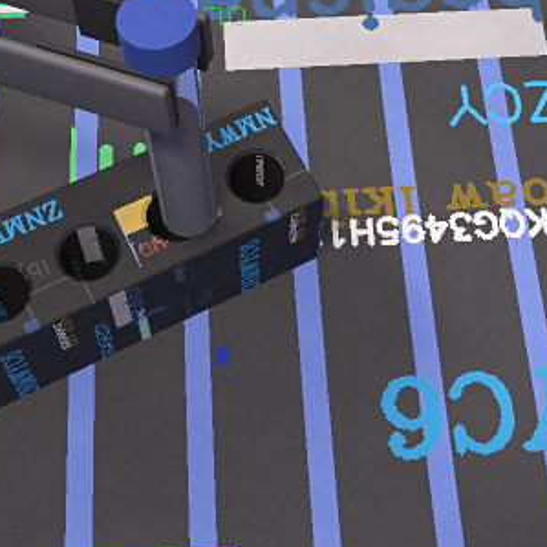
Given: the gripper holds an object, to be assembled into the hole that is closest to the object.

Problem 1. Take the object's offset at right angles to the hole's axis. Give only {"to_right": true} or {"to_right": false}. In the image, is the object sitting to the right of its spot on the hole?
{"to_right": true}

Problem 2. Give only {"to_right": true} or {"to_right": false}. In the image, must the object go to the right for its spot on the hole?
{"to_right": false}

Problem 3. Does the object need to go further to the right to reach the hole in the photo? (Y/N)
N

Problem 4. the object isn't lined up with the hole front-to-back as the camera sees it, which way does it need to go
back, away from the camera

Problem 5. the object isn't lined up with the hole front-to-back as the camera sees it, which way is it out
forward, toward the camera

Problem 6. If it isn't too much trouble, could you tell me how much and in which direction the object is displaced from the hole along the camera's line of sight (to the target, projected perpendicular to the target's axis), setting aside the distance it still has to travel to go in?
3.1 mm toward the camera

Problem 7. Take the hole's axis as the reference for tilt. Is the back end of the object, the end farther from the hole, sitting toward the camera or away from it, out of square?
Away from it

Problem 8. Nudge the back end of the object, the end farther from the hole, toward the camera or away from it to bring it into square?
Toward the camera
